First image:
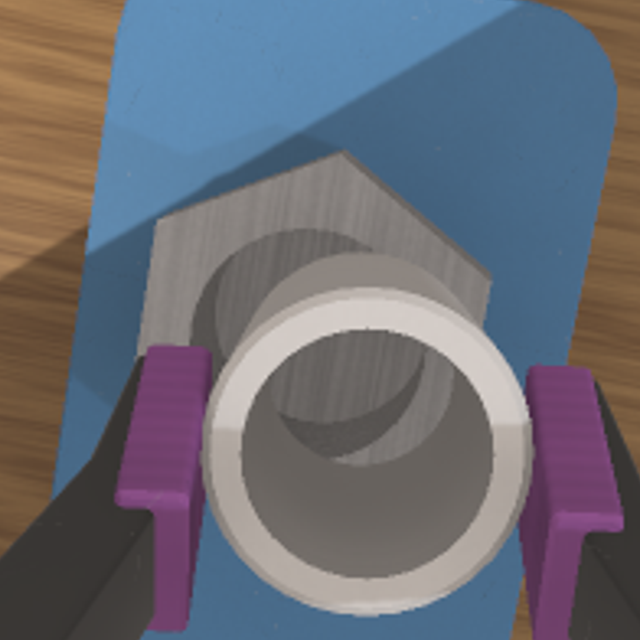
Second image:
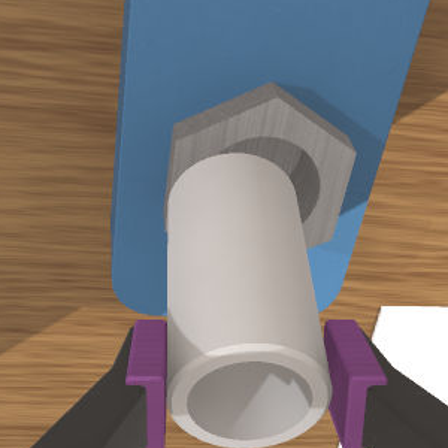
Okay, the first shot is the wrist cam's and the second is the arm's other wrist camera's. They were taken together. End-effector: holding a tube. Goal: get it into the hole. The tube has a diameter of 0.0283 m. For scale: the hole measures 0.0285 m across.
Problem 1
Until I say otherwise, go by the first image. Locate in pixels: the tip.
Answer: (361, 374)

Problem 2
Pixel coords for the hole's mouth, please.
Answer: (307, 346)

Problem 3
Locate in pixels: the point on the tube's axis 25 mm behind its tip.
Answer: (363, 405)

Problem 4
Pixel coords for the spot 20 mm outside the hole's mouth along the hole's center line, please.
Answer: (289, 380)

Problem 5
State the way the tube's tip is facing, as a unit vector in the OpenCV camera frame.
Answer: [-0.01, -0.13, 0.99]

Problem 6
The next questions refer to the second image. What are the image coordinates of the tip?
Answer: (232, 207)

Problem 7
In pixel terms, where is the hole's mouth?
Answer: (258, 193)

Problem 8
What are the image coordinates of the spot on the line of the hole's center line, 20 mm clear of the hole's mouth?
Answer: (273, 244)

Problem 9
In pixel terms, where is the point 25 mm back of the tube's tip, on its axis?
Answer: (239, 285)

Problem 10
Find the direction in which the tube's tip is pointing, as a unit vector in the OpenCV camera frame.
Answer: [-0.01, -0.71, 0.71]

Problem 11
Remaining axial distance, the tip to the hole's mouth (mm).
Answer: 7.6 mm

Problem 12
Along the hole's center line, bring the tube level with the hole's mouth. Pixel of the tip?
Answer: (227, 189)

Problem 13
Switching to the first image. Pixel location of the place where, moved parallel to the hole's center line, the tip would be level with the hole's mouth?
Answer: (365, 361)

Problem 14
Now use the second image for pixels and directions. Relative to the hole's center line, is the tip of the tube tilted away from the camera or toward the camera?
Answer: Toward

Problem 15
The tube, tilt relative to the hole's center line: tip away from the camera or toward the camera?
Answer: Toward

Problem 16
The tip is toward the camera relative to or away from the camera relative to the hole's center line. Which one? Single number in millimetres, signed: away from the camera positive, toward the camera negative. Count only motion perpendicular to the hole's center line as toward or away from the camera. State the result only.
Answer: -3.2

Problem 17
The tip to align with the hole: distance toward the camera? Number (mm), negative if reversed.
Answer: -3.2

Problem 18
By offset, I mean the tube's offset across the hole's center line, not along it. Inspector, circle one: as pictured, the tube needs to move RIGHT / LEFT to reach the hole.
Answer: Right

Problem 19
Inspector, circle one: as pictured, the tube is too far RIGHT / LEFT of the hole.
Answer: Left

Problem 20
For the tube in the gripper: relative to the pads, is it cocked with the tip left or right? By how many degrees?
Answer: 1 deg left

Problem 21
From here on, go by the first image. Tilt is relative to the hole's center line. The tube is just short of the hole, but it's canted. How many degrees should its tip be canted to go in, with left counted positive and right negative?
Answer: -4°
